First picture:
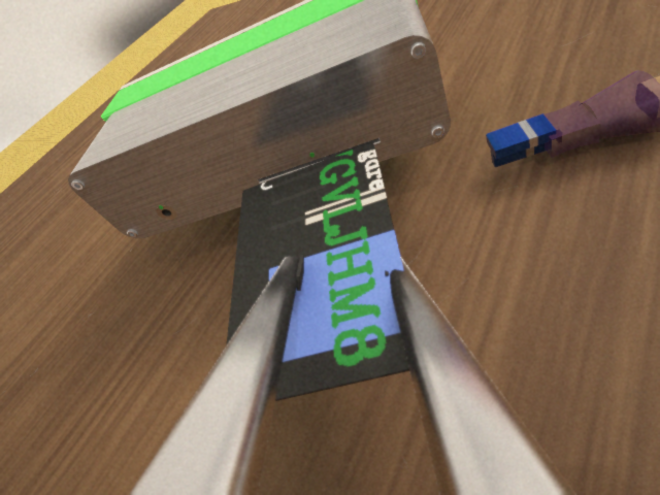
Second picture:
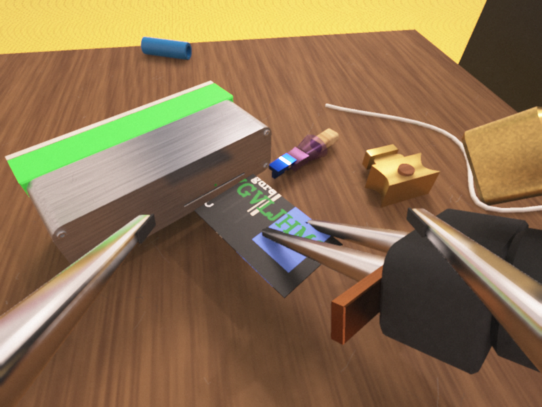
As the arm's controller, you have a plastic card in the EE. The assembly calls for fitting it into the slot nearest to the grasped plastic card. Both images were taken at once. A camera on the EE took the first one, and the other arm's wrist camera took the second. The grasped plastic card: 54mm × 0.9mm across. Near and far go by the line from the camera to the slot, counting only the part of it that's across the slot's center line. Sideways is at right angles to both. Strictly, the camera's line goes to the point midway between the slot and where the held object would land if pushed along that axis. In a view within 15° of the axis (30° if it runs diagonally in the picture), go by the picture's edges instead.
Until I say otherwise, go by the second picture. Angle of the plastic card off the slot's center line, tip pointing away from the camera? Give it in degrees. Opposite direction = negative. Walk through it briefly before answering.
If it were straight, the plastic card would be seen about 53° from end-on
It's seen about 57° from end-on
Its rear end leans 57 - 53 = 4° away from the camera, so its tip points toward the camera
Final answer: -4
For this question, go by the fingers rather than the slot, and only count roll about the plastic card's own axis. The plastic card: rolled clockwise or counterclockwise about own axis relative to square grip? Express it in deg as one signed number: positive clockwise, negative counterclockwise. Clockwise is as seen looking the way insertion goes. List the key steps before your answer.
Across its tip, its midline runs from (195, 209) to (251, 174)
Square in the fingers, that would run from (196, 200) to (250, 183)
So it's rolled about 20° counterclockwise
Final answer: -20
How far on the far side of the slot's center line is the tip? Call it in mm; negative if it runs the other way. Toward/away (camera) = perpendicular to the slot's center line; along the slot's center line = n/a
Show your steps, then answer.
The second picture: tip at (225, 191), slot at (215, 188)
The first picture: tip at (305, 167), slot at (316, 161)
Let g be the gap along the axis, d the offset away from the second picture's camera, and s the offset downward in the second picture
s ≈ -3.2 mm
In the second picture it looks 6.1 mm out along the axis: 0.78 g + 0.62 d = 6.1
In the first picture it looks -3.8 mm across the axis (right is positive): 0.79 d - 0.61 s = -3.8
Solving: g = 13.6 mm, d = -7.3 mm
Final answer: -7.3
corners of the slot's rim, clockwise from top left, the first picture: (259, 179), (376, 139), (377, 142), (261, 182)
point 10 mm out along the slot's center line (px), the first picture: (315, 176)
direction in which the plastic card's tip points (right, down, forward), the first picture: [-0.07, -0.76, 0.65]
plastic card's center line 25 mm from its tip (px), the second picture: (248, 211)
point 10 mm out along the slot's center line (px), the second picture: (223, 195)
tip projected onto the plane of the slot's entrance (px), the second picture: (214, 181)
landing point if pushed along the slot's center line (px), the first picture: (307, 146)
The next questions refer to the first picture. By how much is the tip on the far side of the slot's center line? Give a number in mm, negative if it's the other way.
-6.9
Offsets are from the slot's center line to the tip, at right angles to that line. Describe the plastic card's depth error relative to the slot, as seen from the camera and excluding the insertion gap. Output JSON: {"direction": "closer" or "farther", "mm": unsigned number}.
{"direction": "closer", "mm": 6.9}
